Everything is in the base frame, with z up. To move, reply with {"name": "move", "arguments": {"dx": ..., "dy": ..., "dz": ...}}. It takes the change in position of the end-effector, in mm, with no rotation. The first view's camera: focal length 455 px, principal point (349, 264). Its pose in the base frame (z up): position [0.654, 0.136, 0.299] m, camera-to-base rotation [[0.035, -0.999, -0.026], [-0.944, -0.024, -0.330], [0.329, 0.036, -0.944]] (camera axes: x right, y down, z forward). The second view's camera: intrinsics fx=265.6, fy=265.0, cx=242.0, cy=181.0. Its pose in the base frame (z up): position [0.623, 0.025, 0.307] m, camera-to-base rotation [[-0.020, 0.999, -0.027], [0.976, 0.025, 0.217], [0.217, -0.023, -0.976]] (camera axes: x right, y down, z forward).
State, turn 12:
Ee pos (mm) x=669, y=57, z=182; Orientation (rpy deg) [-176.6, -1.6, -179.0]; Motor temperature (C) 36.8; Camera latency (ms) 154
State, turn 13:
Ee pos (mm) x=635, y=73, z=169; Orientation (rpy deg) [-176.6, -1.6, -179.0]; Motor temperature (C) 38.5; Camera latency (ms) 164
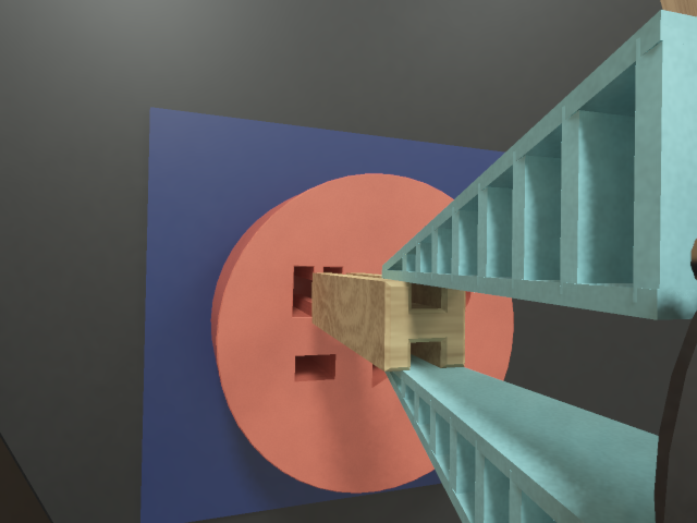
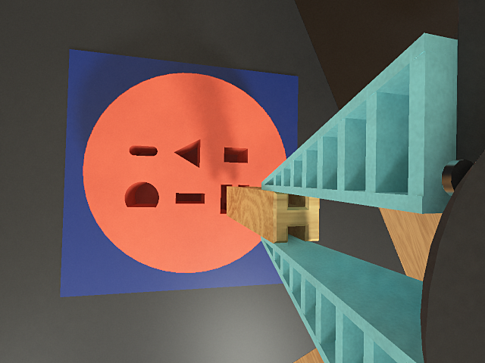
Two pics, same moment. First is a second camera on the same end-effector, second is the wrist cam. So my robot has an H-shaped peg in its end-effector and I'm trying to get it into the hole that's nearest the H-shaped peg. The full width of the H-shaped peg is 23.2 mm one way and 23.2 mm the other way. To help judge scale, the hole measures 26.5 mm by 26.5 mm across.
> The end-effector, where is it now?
x=635, y=73, z=169
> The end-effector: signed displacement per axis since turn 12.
x=-34, y=16, z=-13
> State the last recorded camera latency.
164 ms
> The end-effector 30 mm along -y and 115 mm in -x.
{"name": "move", "arguments": {"dx": -115, "dy": -30, "dz": 0}}
